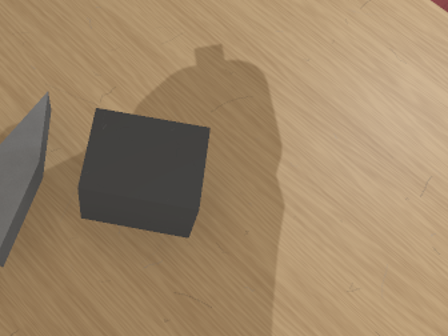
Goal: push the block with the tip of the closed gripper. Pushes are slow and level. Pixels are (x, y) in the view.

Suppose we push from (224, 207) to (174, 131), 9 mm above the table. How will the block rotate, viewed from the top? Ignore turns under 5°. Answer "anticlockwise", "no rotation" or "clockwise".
anticlockwise
